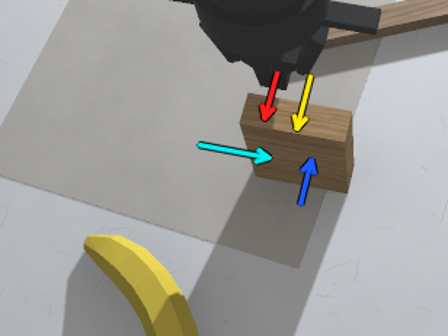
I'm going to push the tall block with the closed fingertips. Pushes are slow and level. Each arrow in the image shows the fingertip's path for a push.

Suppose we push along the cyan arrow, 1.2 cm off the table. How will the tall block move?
It slides along with almost no turn.
